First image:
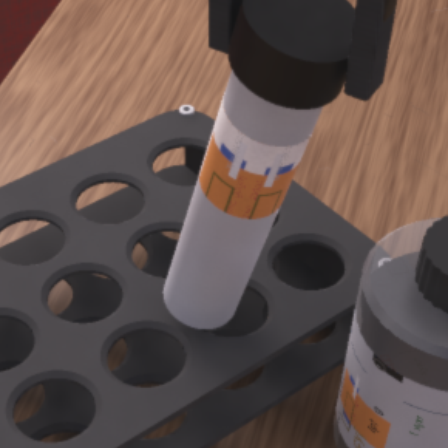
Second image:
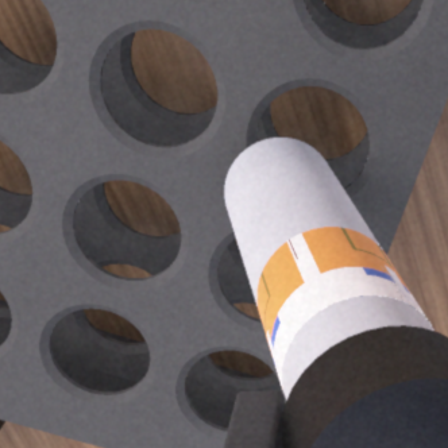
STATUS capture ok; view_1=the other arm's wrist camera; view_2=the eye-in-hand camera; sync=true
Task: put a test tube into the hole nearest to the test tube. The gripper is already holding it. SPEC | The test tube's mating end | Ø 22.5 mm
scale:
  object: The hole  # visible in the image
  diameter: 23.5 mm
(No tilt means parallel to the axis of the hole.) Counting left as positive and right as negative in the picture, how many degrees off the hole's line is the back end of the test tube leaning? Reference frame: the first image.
-13°

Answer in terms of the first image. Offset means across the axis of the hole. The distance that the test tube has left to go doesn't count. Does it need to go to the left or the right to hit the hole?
right

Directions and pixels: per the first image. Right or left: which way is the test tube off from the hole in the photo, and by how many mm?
Left, 9.7 mm

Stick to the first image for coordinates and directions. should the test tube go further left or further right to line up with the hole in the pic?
further right

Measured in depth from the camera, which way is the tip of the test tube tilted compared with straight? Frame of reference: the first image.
Away from the camera

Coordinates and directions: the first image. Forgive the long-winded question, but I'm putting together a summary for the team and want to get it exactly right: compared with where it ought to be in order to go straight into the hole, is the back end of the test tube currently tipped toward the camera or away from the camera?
Toward

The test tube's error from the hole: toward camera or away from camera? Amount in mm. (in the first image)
Toward camera, 3.2 mm.

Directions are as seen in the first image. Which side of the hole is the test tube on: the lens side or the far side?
the lens side
